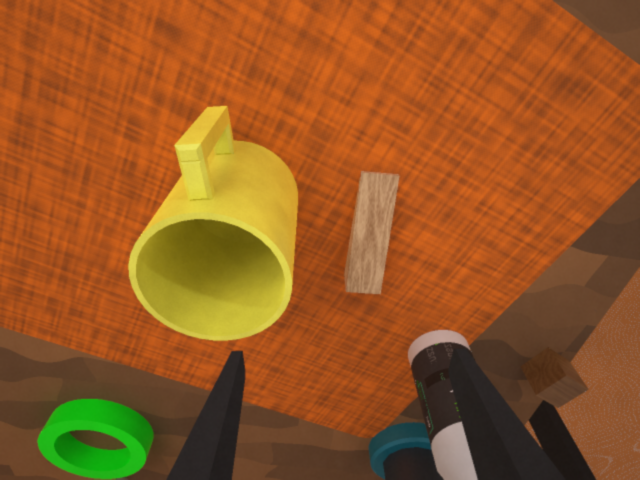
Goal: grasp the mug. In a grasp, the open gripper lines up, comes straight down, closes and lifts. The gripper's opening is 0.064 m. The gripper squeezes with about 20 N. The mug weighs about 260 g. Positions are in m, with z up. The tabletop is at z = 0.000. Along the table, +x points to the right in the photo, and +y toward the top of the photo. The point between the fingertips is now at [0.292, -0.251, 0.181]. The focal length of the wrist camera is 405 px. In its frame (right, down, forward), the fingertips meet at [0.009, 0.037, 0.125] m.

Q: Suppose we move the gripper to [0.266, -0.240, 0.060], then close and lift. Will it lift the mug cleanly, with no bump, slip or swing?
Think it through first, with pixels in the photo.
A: Open fingertips: [227, 173] and [344, 173]
Their height above the table: 0.060 m
Way in: a finger hits the mug at [212, 218].
Answer: No

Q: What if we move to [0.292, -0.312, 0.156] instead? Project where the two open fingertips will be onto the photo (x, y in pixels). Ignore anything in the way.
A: [266, 411] and [411, 409]

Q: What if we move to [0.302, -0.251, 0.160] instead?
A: [280, 314] and [461, 313]

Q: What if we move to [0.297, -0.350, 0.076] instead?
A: [290, 338] and [387, 337]

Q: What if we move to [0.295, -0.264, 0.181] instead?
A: [259, 388] and [455, 386]

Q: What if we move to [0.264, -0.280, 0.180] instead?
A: [171, 415] and [355, 413]

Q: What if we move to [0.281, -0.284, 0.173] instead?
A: [226, 406] and [399, 404]

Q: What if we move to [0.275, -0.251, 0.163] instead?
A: [202, 321] and [387, 319]
